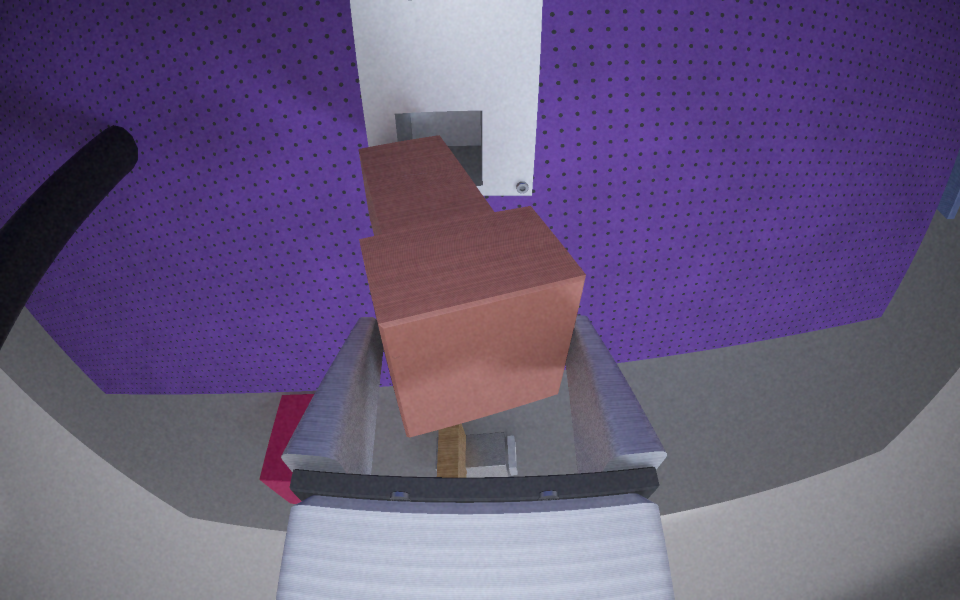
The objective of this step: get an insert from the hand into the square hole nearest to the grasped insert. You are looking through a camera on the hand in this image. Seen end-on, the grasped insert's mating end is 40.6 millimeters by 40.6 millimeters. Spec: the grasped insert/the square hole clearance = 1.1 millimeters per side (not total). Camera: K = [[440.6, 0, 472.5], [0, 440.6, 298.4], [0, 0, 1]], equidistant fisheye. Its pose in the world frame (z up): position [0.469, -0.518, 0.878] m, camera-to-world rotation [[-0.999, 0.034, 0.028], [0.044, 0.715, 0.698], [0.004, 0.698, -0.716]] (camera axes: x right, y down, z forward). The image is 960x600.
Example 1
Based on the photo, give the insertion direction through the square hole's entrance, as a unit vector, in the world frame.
[0.00, 0.00, -1.00]

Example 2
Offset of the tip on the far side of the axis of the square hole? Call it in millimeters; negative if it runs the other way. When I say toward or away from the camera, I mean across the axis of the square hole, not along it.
15.8

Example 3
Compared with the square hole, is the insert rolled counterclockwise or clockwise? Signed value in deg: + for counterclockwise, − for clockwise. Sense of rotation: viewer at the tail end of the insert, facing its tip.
-1

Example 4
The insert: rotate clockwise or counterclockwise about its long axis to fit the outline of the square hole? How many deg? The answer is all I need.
counterclockwise, 1°

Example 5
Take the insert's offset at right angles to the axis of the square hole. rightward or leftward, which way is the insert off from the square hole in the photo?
leftward

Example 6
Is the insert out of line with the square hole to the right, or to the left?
left

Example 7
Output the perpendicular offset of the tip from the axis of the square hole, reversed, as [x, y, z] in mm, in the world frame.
[-20.1, -10.5, 0.0]

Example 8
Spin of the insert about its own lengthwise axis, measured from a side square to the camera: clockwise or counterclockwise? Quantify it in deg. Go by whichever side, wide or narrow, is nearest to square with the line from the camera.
clockwise, 15°

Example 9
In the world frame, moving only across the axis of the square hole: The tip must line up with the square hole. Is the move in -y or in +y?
-y

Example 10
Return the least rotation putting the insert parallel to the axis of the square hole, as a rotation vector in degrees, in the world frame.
[0, 18, 0]

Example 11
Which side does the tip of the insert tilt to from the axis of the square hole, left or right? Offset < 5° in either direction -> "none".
left

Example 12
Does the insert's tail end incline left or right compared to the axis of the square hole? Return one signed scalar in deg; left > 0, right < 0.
-18

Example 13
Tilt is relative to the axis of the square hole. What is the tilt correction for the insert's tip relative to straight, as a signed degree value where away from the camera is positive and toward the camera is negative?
-5°

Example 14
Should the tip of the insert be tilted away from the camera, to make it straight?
No
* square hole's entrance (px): [440, 150]
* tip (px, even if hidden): [402, 176]
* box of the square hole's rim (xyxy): [394, 110, 482, 187]
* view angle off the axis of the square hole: 25°
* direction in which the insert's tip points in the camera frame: [-0.32, -0.65, 0.69]
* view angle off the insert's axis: 28°
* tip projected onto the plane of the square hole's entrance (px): [404, 170]
